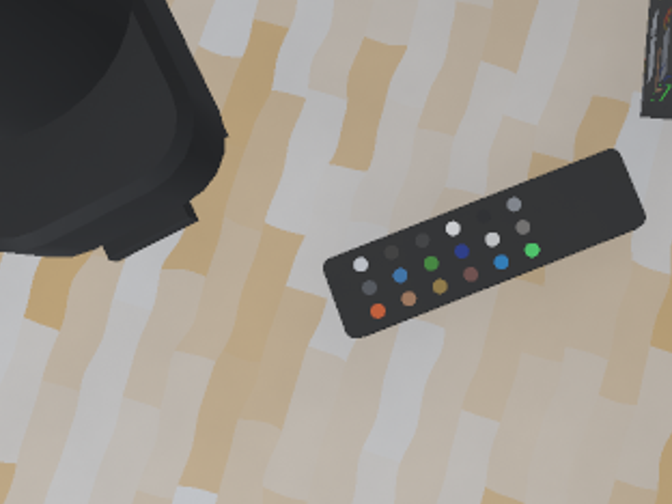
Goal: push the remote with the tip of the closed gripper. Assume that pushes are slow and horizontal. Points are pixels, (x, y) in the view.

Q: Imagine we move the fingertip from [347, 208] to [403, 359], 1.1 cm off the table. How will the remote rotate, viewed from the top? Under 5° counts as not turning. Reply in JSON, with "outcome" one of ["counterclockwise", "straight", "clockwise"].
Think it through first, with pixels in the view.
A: In the view, it goes mostly down.
The center of mass is at [485, 243].
The push's line passes left of the center of mass.
Pushing down, left of the center of mass, turns it counterclockwise.
Answer: {"outcome": "counterclockwise"}
